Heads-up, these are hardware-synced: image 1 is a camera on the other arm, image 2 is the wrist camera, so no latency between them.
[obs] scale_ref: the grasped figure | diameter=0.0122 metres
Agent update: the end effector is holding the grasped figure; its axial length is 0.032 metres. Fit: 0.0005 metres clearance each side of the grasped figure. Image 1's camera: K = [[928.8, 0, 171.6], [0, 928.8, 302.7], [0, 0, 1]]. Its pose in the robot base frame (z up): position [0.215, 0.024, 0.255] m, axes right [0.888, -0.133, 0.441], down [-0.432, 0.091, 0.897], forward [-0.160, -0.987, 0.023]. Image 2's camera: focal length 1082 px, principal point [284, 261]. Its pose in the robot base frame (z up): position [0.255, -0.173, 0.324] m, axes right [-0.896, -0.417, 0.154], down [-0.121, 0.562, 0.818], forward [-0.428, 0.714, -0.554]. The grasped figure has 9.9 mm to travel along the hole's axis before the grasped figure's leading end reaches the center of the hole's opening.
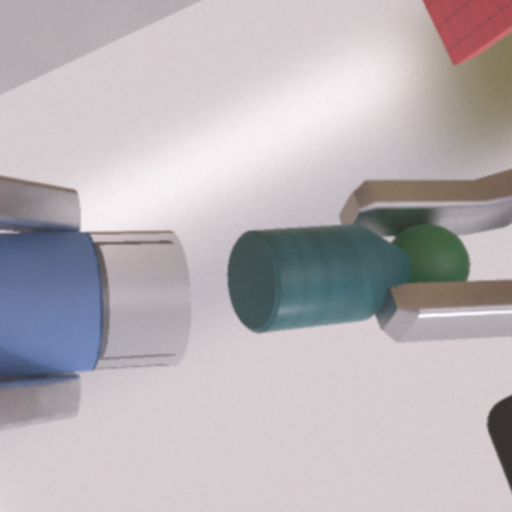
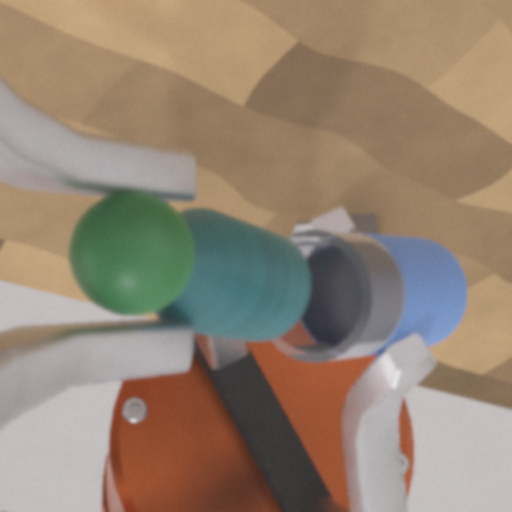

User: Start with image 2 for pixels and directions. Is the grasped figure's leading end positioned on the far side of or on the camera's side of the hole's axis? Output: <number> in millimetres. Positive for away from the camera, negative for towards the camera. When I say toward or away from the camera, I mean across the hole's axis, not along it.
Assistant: 1
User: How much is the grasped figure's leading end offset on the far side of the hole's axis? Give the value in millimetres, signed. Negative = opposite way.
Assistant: 1
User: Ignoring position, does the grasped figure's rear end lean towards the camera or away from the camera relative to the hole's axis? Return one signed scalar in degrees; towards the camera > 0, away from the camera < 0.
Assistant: 5
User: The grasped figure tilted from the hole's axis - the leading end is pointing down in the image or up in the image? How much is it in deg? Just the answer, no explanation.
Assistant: 7° down
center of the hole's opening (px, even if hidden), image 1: [170, 298]
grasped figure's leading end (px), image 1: [250, 282]
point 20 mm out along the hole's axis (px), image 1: [327, 292]
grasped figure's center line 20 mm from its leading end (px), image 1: [386, 269]
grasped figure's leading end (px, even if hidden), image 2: [261, 286]
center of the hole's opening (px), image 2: [311, 296]
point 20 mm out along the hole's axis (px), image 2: [217, 299]
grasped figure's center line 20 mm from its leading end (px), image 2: [168, 263]
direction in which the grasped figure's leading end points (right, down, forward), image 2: [0.41, 0.13, 0.90]
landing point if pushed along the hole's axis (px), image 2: [305, 285]
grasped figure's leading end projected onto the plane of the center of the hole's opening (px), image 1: [169, 285]
